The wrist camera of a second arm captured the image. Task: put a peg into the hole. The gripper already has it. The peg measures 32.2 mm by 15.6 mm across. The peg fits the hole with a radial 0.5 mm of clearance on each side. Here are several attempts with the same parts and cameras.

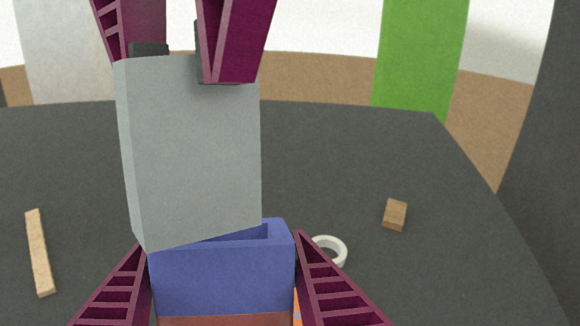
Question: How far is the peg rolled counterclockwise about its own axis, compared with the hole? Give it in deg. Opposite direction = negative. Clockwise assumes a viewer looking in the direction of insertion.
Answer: 26
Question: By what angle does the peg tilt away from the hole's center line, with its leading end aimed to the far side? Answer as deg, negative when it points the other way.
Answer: 7
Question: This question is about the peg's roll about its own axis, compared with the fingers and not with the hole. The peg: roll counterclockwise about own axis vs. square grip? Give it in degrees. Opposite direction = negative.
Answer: -24
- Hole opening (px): (220, 232)
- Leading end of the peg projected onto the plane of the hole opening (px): (198, 257)

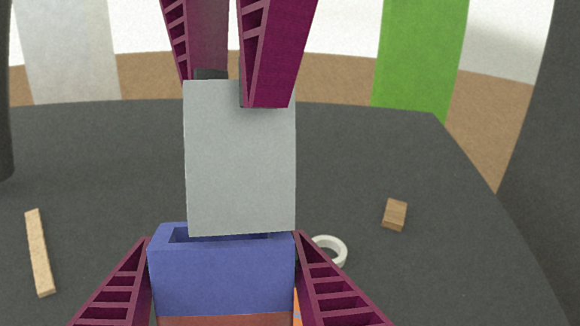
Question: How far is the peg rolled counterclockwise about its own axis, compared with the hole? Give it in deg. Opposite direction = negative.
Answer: 8
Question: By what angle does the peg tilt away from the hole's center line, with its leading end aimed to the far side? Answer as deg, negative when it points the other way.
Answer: -2
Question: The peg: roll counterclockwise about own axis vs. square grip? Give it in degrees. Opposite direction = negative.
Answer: -26
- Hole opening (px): (220, 232)
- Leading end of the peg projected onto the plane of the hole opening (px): (239, 236)

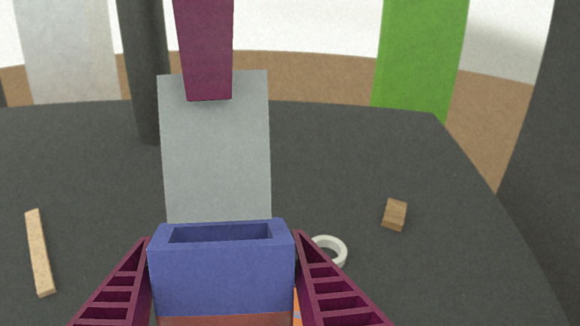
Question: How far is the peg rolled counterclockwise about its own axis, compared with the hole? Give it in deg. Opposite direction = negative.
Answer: 0
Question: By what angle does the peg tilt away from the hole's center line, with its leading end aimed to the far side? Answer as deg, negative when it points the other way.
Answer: 0
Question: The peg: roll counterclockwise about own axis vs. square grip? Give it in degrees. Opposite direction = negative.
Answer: 0
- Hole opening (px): (220, 232)
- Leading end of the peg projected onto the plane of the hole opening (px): (220, 232)
